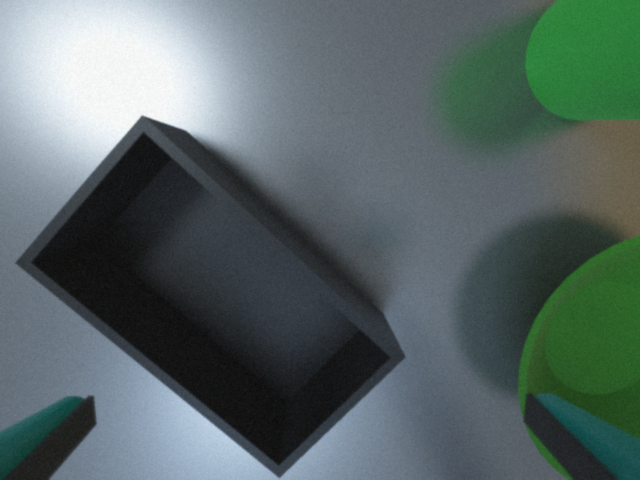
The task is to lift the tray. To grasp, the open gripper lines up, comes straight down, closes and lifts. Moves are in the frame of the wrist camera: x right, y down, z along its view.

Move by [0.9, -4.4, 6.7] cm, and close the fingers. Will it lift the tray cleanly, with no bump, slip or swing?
Yes.
